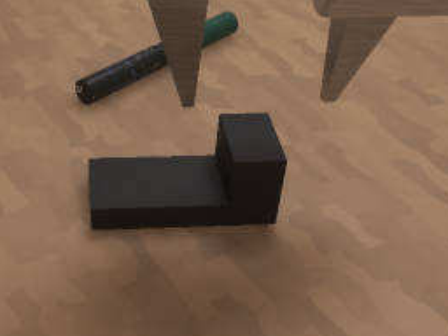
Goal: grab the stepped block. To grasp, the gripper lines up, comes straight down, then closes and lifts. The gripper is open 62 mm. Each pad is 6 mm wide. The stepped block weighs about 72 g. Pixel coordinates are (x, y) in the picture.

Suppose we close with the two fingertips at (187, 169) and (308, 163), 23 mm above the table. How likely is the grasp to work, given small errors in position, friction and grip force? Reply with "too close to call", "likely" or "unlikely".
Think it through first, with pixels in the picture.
Way in: clear.
The fingers overlap it by 16 mm from their tips.
Width at the pads: 25 mm
Once gripped, the pads press on it head-on.
Weight: about 72 g
Center of mass: (203, 179), 22 mm horizontally from the middle of where it's gripped
The pads can hold that.
Answer: likely
